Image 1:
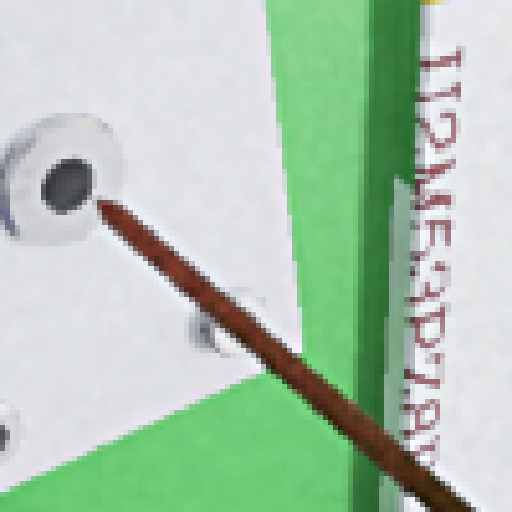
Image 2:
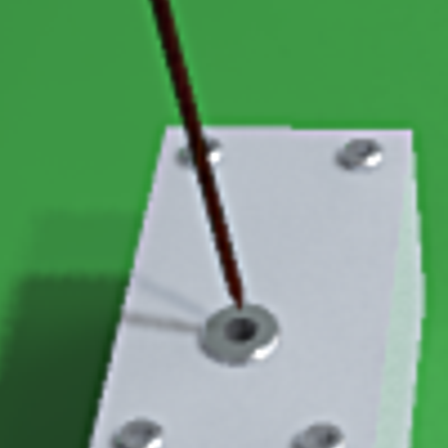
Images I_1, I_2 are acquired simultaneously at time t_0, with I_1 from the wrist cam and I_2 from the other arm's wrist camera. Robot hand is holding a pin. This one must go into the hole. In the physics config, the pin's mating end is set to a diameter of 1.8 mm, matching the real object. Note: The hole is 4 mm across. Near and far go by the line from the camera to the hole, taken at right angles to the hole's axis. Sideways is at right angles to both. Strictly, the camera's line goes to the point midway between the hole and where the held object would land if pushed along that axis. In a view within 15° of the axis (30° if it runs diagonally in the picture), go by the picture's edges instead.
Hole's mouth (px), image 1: (68, 185)
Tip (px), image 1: (95, 198)
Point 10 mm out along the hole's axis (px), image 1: (148, 252)
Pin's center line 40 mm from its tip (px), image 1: (424, 486)
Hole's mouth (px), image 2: (240, 330)
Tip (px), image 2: (241, 310)
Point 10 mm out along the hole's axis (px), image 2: (227, 264)
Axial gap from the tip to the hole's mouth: 3 mm
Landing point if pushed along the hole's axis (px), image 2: (244, 328)
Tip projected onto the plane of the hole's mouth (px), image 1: (73, 180)

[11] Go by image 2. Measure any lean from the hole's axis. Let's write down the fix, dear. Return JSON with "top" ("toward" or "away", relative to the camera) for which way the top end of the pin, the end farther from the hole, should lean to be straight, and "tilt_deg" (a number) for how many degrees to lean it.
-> {"top": "toward", "tilt_deg": 5.1}

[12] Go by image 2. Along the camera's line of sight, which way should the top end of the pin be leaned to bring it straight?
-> Toward the camera

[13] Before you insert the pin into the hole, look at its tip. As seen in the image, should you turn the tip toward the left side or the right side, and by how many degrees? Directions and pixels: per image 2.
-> The left side, 2.8 degrees
